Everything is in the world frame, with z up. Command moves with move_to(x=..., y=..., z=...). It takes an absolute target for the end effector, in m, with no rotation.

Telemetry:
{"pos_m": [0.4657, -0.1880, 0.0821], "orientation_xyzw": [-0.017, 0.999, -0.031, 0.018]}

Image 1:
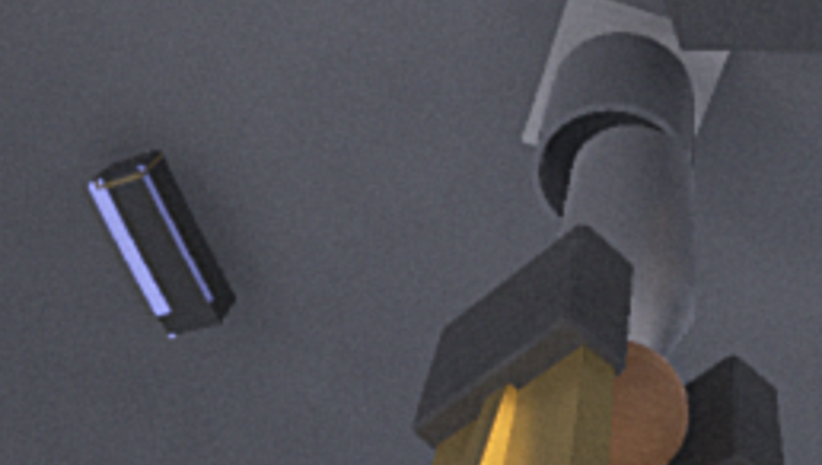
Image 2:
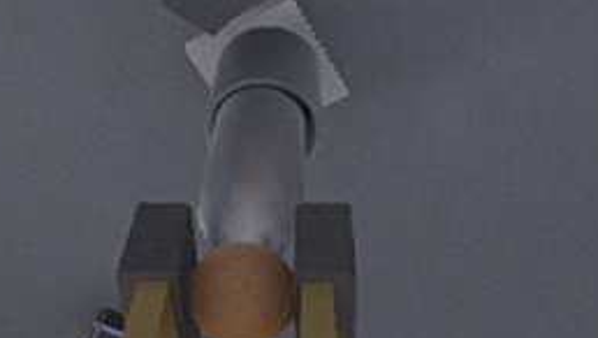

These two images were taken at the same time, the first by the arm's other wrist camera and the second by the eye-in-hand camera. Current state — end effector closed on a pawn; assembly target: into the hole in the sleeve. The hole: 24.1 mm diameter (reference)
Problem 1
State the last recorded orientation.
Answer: [-0.017, 0.999, -0.031, 0.018]
